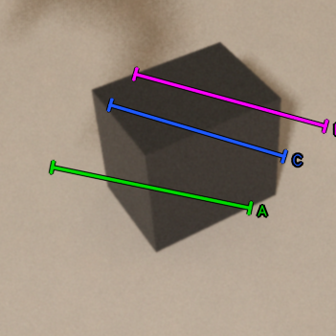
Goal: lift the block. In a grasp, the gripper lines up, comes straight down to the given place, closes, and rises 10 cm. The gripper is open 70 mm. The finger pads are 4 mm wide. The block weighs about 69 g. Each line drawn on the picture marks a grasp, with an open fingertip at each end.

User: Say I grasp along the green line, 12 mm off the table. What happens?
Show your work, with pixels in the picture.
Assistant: Open fingertips: (52, 167) and (250, 208)
Way in: clear.
The fingers overlap it by 32 mm from their tips.
They meet a corner or a slope.
That's too steep for friction to hold.
Answer: It slips out as the fingers close.
